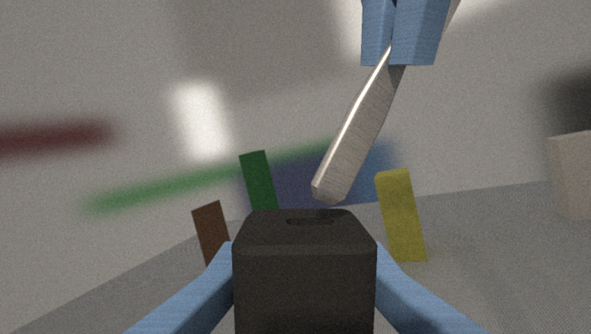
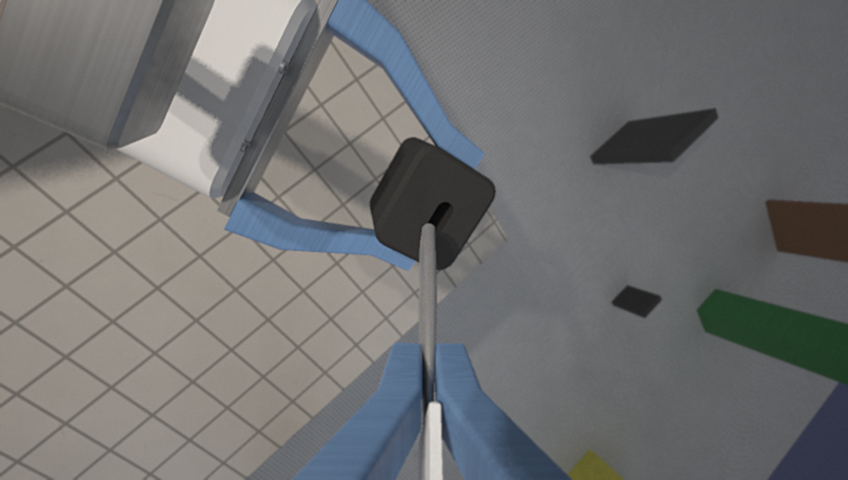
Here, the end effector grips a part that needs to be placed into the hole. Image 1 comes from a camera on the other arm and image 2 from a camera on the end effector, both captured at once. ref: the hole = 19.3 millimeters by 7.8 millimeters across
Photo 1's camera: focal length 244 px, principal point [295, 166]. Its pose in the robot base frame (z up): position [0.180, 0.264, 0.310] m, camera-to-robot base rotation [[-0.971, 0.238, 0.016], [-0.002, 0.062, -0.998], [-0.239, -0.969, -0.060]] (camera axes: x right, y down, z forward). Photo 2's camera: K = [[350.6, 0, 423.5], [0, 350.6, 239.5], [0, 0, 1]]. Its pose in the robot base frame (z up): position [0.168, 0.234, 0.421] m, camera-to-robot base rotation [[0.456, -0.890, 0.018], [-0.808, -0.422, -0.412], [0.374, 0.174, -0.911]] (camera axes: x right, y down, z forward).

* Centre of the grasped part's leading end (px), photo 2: [427, 232]
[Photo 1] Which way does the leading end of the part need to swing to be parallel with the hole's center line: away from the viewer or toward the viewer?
Away
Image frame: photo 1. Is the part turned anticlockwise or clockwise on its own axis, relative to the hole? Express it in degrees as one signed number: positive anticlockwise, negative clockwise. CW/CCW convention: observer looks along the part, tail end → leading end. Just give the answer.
28
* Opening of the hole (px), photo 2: [437, 221]
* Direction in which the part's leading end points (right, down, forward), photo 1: [-0.44, 0.90, 0.05]
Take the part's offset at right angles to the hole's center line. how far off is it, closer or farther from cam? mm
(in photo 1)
closer, 4.6 mm
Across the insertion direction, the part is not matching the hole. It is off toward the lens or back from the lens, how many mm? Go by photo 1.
Toward the lens, 4.6 mm.
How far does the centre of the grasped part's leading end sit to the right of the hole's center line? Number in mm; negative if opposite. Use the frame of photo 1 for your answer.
5.1
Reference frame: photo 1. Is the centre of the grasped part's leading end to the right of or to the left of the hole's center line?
Right
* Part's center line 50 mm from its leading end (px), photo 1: [385, 77]
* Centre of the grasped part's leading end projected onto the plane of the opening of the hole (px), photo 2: [422, 225]
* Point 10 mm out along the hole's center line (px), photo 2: [443, 228]
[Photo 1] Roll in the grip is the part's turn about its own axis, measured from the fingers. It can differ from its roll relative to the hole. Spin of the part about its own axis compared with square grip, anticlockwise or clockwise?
Clockwise
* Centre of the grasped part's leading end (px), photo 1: [323, 201]
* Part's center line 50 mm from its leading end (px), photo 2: [427, 343]
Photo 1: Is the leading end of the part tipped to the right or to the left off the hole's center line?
Left
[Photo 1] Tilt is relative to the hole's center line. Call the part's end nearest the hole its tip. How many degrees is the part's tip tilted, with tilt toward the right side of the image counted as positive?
-26°
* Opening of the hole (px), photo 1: [309, 221]
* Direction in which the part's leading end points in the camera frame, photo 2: [0.00, -0.71, 0.71]
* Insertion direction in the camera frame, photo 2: [-0.19, -0.35, 0.92]
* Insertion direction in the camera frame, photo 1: [0.00, 0.99, 0.14]
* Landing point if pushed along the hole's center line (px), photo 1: [323, 226]
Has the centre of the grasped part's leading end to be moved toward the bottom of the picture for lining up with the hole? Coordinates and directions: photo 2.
No
